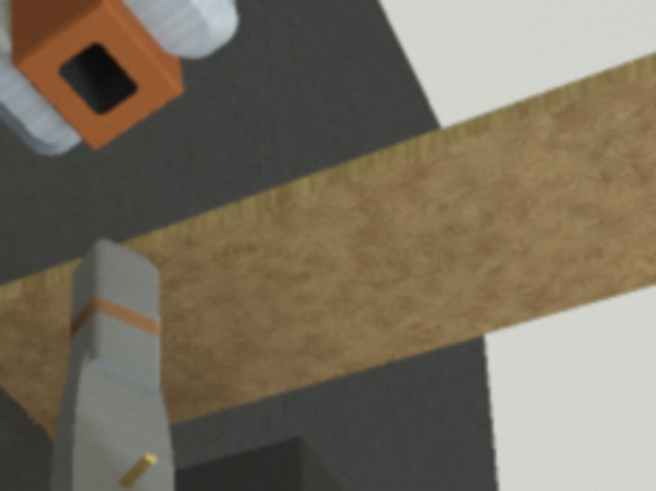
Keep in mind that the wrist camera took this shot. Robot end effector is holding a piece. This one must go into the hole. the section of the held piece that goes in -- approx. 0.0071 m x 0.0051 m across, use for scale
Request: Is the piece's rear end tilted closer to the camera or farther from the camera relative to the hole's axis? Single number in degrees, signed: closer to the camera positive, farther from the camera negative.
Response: -3.6
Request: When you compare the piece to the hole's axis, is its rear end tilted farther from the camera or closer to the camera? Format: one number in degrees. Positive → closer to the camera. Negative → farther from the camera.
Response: -3.6
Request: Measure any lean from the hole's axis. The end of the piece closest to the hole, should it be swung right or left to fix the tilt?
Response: It should be swung left.
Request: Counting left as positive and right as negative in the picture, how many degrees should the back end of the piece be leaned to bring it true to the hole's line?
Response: -3.3°
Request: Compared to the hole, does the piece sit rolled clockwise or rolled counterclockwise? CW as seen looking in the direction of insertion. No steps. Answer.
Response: counterclockwise
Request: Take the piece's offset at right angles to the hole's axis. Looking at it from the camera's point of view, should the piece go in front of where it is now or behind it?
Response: front
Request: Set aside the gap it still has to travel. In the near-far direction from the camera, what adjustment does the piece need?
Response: Move it nearer the camera.
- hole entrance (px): (98, 79)
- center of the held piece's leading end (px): (115, 261)
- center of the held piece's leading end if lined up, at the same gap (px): (107, 207)
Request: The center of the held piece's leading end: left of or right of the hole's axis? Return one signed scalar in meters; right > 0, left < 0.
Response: 0.0004
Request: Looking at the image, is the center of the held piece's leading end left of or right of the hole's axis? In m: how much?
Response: right, 0.0004 m
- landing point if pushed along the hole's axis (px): (106, 134)
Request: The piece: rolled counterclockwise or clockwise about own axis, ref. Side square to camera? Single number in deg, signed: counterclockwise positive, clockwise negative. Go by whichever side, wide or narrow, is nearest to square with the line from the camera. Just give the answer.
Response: -30.7
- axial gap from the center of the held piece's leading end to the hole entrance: 0.0199 m
